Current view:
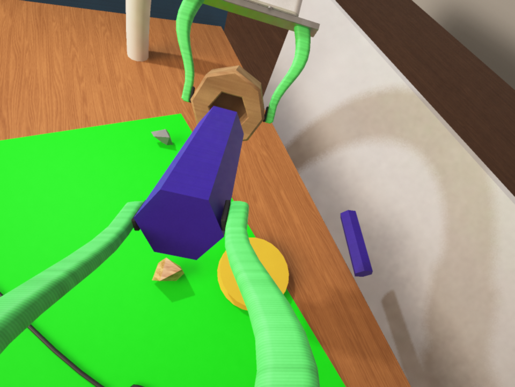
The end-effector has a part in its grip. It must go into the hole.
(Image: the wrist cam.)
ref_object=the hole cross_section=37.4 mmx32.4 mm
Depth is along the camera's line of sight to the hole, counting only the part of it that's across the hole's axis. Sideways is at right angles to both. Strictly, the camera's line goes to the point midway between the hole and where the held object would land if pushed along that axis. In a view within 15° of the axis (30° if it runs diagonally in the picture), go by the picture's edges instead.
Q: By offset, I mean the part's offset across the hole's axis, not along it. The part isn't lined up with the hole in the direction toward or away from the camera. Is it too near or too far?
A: Too near

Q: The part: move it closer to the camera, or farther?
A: Farther

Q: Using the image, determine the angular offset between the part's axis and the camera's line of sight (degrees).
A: 19°

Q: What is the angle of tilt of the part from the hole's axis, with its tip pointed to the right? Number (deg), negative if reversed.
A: 0

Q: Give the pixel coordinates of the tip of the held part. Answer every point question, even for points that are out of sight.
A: x=221, y=128

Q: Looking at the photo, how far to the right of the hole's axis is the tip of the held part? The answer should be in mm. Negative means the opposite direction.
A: 0.0

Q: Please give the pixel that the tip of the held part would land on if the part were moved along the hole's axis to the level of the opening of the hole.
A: x=230, y=108

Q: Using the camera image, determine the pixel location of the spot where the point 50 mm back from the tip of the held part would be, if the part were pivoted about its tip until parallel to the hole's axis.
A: x=210, y=153

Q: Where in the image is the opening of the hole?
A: x=228, y=112

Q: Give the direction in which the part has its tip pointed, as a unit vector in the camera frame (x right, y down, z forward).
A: [0.00, -0.50, 0.87]
